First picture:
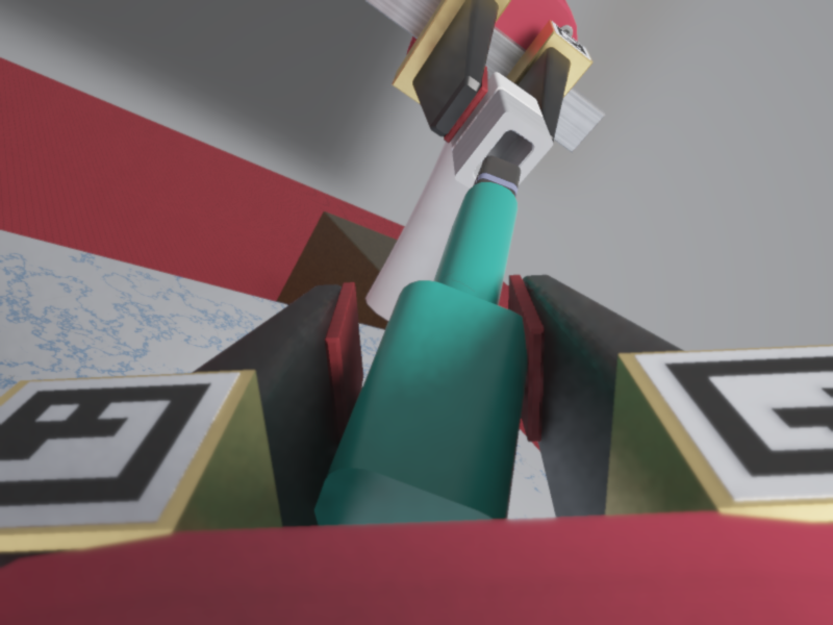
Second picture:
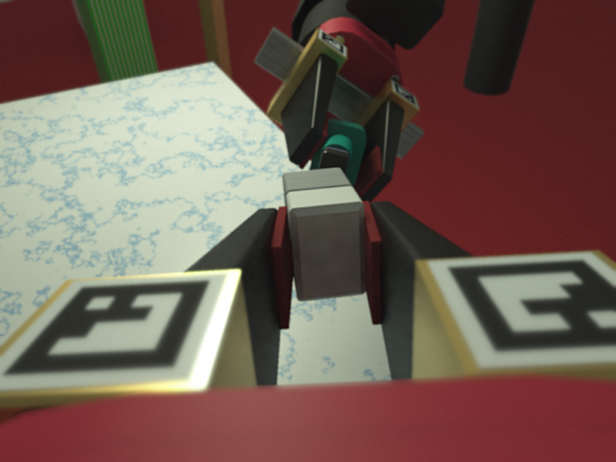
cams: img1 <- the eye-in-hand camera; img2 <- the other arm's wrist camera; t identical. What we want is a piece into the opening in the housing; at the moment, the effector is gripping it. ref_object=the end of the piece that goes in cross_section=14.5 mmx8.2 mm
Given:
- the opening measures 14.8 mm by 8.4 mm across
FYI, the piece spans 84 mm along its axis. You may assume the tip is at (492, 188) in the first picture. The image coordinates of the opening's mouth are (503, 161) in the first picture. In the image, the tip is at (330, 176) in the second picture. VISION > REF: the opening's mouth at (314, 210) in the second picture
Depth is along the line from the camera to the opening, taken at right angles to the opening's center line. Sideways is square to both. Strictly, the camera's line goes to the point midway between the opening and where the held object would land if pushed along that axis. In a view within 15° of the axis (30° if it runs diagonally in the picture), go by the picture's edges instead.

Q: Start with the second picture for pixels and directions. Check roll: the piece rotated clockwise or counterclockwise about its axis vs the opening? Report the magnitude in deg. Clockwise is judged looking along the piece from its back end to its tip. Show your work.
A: Across its tip, its midline runs from (317, 173) to (342, 179)
Matched to the opening, that would run from (317, 177) to (343, 176)
So it's rolled about 17° counterclockwise
So: counterclockwise, 17°

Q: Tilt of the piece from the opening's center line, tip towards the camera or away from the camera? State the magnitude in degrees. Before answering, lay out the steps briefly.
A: Tip at (330, 176)
50 mm back along its center line: (337, 156)
If it were straight, that would be at (311, 142)
The difference has a component of 22.6 px away from the camera
At about 2.44 px/mm, that's 22.6 / 2.44 = 9.3 mm
Its back end leans asin(9.3 / 50) = 11° that way, so its tip points towards the camera
So: towards, 11°

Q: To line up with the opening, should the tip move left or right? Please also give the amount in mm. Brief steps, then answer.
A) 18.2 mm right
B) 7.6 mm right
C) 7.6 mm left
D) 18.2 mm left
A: Tip at (330, 176), opening at (314, 210)
Gap along the axis ≈ 22.9 mm
Pushed straight in, it lands at (343, 201)
Its miss has a component of 29.9 px right
Scale that way ≈ 3.93 px/mm
Offset = 29.9 / 3.93 = 7.6 mm
So: C

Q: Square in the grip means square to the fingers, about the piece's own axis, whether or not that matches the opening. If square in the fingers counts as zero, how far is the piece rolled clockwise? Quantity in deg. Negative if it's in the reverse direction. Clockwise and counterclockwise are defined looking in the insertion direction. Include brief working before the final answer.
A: Across its tip, its midline runs from (317, 173) to (342, 179)
Square in the fingers, that would run from (319, 169) to (341, 184)
So it's rolled about 20° clockwise
So: 20

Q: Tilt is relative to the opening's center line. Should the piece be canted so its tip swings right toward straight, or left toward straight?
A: Right

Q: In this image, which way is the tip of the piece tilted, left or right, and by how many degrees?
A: Left, 8 degrees
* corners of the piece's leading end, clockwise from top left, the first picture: (487, 153), (522, 167), (497, 220), (464, 207)
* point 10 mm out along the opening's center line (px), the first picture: (508, 181)
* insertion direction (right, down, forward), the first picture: [-0.01, -0.65, 0.76]
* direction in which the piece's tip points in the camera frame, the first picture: [0.22, -0.63, 0.74]
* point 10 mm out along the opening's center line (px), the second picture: (310, 197)
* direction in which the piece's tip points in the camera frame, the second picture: [-0.10, 0.27, -0.96]
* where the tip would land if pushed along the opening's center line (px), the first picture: (482, 140)
